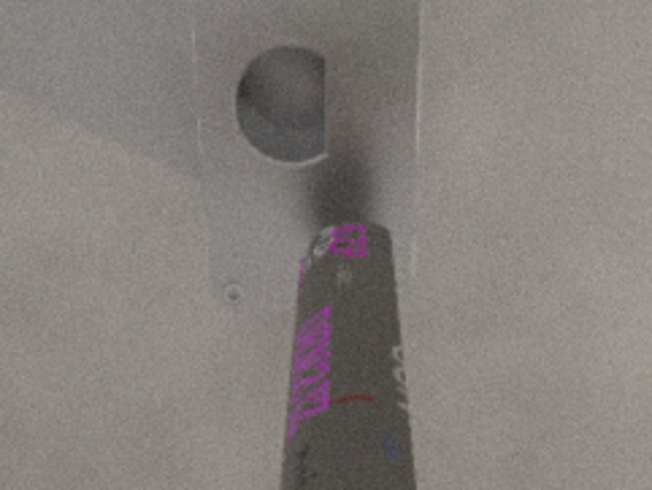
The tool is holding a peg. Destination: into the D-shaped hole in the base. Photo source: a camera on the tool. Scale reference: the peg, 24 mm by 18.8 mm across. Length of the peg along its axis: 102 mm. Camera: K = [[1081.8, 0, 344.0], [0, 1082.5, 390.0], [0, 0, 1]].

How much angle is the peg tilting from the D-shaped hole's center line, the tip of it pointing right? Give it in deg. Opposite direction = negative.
+2
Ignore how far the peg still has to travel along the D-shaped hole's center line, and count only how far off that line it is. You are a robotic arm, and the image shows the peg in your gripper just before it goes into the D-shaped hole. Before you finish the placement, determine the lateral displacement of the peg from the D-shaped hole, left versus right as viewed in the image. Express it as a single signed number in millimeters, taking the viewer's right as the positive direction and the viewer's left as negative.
+12 mm
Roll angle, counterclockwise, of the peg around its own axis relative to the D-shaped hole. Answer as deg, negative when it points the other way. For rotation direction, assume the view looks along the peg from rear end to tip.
0
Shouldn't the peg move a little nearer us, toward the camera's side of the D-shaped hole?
Yes
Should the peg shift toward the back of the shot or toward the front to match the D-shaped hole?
Toward the front
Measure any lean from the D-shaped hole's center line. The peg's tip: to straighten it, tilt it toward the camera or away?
Away, by 2°.
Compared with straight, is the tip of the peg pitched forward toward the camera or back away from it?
The tip is pitched forward toward the camera.
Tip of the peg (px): x=356, y=275
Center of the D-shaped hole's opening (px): x=291, y=107
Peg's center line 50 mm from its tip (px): x=359, y=395
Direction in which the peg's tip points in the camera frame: [0.00, -0.50, 0.87]
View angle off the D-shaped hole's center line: 13°
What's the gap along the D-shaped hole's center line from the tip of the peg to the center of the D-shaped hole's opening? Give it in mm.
Unclear when looking along the axis: roughly 11 to 36 mm. A look from the side would settle it.
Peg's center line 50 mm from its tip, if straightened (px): x=368, y=384
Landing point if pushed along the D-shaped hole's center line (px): x=352, y=237
